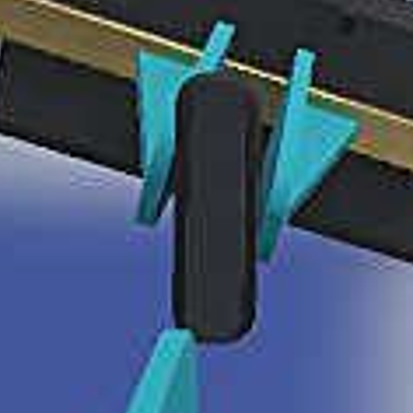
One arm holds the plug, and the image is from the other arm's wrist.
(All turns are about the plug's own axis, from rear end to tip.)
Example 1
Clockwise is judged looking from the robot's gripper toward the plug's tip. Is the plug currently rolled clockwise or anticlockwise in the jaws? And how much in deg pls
clockwise, 15.6°
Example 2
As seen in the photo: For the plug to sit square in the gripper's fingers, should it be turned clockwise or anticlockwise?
clockwise
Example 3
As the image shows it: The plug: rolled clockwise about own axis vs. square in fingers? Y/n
no
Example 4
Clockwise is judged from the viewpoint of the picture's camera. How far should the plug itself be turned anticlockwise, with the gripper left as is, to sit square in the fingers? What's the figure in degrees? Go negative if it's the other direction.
-15.6
